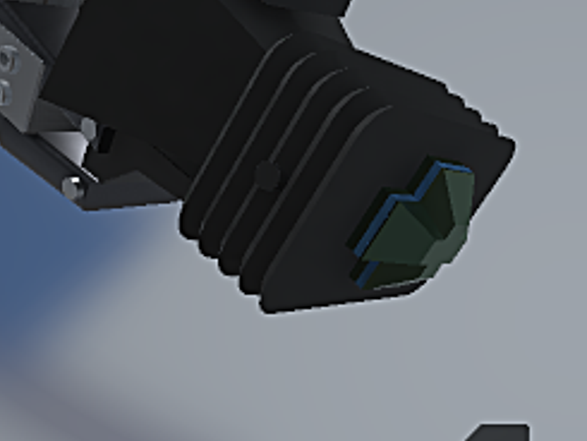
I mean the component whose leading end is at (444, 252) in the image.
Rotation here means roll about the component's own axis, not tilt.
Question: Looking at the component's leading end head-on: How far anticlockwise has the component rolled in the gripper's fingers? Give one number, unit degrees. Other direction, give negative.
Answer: -9
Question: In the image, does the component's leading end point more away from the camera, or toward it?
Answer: Toward
